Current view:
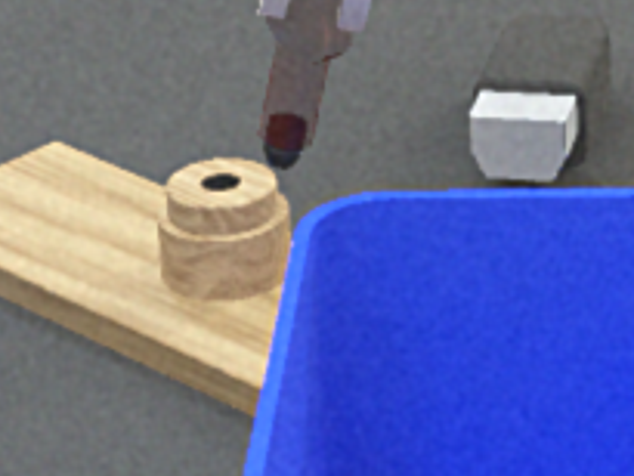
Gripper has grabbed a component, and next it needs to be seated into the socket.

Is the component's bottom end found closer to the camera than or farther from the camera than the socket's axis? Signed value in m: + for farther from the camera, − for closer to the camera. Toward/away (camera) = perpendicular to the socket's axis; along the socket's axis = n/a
-0.0452
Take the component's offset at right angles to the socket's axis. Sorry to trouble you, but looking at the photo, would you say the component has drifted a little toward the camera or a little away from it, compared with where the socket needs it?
toward
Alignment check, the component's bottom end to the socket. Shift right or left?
left
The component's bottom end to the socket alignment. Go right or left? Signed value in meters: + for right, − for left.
-0.0107
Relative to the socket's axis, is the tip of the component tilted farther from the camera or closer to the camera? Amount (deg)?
2.1° farther
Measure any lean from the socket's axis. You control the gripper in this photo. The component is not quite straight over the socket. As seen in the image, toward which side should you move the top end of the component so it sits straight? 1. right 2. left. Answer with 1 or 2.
2
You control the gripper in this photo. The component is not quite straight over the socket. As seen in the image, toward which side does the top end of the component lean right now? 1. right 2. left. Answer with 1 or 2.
1
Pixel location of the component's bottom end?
(280, 162)
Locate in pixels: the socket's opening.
(221, 182)
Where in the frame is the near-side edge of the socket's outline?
(221, 190)
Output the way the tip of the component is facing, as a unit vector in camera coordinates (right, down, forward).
[-0.22, 0.91, 0.34]
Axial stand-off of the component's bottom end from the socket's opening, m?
0.0253 m
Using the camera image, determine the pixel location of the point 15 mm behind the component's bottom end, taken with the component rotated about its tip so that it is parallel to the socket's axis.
(275, 83)
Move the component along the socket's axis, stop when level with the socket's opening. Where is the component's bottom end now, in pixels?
(287, 292)
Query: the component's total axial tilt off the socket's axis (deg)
13.4
